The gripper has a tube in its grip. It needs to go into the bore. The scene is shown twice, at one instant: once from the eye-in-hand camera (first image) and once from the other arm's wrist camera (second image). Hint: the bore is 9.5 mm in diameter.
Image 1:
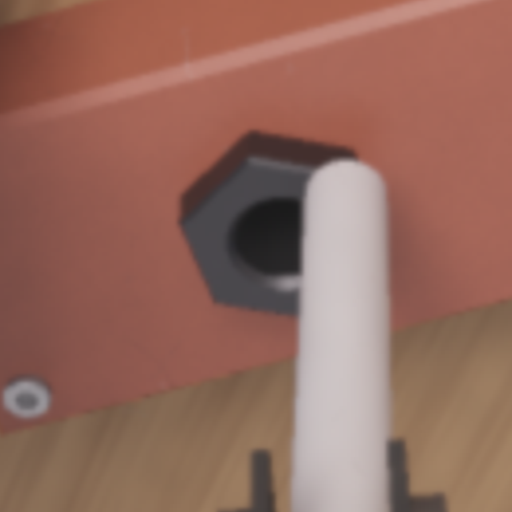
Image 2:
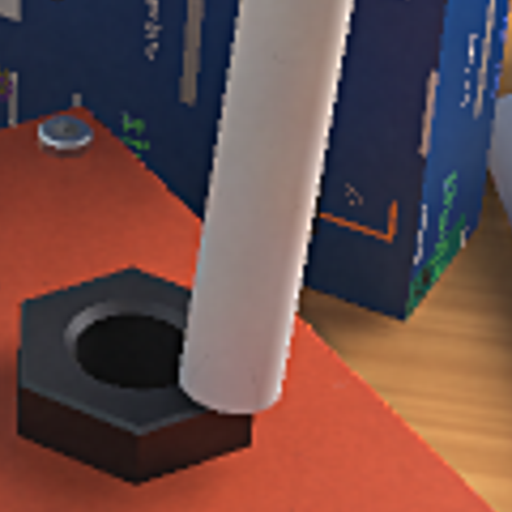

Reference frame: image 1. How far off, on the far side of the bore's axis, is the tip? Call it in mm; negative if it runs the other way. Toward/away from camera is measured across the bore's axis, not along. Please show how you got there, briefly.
Image 1: tip at (346, 196), bore at (283, 243)
Image 2: tip at (229, 382), bore at (135, 343)
Let g be the gap along the axis, d the offset away from image 1's camera, and s the offset to the right in image 1
s ≈ 6.1 mm
In image 1 it looks -4.5 mm out along the axis: 0.57 g + 0.82 d - 0.02 s = -4.5
In image 2 it looks -2.3 mm out along the axis: 0.78 g - 0.18 d - 0.59 s = -2.3
Solving: g = 0.4 mm, d = -5.6 mm
So: -5.6
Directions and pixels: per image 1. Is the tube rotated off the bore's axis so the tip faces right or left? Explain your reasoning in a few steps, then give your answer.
Tip at (346, 196)
30 mm back along its center line: (344, 373)
If it were straight, that would be at (354, 395)
The difference has a component of 9.8 px left
At about 12.04 px/mm, that's 9.8 / 12.04 = 0.8 mm
Its back end leans asin(0.8 / 30) = 2° that way, so its tip points right
So: right
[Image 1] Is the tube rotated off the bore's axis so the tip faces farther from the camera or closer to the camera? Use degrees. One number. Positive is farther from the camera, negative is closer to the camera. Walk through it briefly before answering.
Tip at (346, 196)
30 mm back along its center line: (344, 373)
If it were straight, that would be at (354, 395)
The difference has a component of 21.6 px closer to the camera
At about 9.3 px/mm, that's 21.6 / 9.3 = 2.3 mm
Its back end leans asin(2.3 / 30) = 4° that way, so its tip points farther from the camera
So: +4
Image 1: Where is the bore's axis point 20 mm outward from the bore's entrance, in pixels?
(282, 372)
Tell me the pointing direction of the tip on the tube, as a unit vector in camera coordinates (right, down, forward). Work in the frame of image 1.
[-0.10, -0.51, 0.86]
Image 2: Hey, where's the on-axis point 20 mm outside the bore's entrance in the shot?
(151, 130)
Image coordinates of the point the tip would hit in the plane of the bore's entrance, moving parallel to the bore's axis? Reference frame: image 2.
(229, 387)
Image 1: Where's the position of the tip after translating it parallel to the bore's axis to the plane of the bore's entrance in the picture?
(346, 194)
